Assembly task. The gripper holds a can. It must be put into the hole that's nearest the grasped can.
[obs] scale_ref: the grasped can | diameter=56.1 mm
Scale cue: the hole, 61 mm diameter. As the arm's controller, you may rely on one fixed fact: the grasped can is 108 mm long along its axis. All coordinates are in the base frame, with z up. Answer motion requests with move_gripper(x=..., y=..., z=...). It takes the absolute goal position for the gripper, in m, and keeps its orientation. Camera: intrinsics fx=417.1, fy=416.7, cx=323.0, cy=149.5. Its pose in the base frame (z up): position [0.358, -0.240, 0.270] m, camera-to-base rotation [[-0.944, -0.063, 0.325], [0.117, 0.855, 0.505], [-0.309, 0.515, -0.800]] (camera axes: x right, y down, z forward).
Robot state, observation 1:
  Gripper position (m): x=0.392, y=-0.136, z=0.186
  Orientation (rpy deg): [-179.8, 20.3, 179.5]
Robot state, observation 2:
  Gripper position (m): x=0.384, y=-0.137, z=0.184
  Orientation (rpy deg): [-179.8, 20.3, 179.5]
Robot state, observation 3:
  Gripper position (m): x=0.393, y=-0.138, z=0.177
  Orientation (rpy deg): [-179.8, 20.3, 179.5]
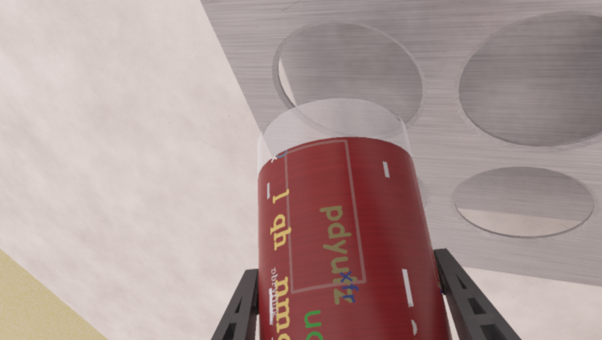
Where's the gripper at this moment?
x=0.393, y=-0.138, z=0.177
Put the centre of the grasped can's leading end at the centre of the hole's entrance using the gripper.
move_gripper(x=0.392, y=-0.149, z=0.154)
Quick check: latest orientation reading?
[-179.8, 20.3, 179.5]
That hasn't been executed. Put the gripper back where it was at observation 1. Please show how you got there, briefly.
Now at x=0.393, y=-0.138, z=0.177
Move by x=-0.001, y=0.002, z=0.009
x: 0.393 - 0.001 = 0.392
y: -0.138 + 0.002 = -0.136
z: 0.177 + 0.009 = 0.186
Final answer: move_gripper(x=0.392, y=-0.136, z=0.186)
